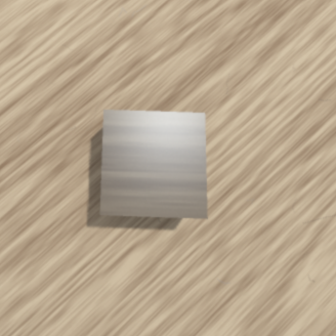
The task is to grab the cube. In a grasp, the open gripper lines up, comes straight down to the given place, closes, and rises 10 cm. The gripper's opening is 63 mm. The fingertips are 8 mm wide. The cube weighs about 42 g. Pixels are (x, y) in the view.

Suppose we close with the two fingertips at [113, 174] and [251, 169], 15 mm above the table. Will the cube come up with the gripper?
No.
